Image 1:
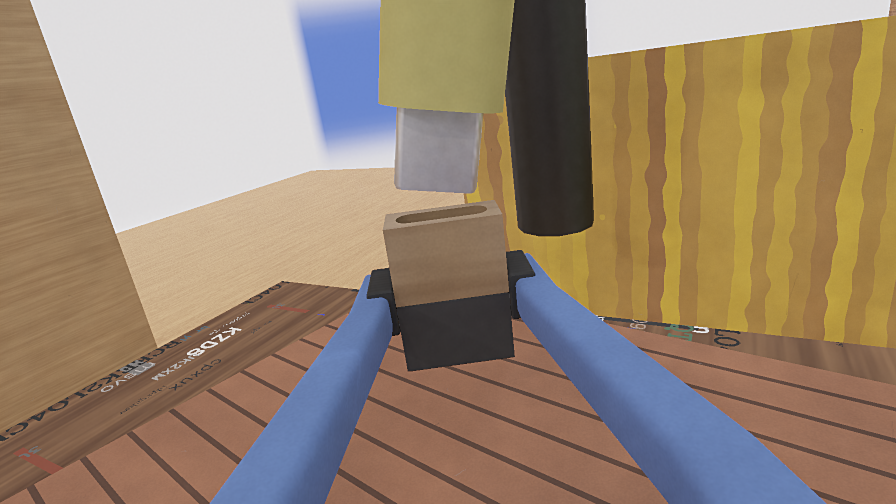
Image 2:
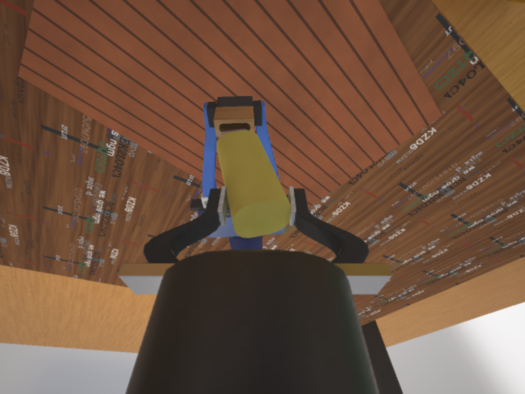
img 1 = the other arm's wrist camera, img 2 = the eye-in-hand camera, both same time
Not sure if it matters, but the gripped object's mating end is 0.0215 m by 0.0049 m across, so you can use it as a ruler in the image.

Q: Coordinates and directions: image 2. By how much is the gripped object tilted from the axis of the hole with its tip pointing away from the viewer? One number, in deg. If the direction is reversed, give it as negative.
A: +1
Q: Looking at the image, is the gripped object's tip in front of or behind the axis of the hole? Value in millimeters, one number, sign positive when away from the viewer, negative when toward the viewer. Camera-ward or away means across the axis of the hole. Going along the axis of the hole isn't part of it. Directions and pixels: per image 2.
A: +1
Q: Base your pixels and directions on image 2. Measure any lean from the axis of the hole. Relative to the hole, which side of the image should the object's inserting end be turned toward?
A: Right
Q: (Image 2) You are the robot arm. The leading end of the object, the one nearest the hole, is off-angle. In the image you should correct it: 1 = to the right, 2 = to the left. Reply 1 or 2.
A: 1
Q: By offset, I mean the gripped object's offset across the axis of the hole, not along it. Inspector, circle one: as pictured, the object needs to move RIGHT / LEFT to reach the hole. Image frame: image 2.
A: Right
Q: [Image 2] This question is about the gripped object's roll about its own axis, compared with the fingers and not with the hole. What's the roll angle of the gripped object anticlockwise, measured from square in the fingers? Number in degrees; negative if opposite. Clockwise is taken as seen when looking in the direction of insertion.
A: 0
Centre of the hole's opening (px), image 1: [441, 214]
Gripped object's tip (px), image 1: [435, 189]
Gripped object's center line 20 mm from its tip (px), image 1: [440, 110]
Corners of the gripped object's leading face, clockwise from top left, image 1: [396, 185], [472, 189], [474, 193], [395, 189]
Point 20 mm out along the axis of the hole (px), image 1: [431, 138]
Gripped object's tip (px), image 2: [233, 133]
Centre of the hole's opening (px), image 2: [234, 127]
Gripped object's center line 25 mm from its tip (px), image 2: [239, 151]
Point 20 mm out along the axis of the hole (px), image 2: [234, 142]
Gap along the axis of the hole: 7 mm
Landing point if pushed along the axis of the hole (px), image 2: [233, 128]
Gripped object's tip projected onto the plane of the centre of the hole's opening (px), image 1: [438, 215]
